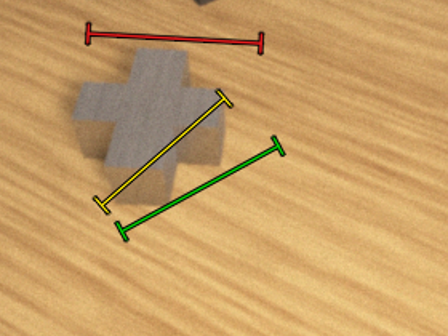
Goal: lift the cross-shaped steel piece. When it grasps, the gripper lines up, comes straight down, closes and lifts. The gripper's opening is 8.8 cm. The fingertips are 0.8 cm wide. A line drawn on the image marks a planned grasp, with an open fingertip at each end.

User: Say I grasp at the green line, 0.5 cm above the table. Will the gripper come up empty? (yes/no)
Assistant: yes
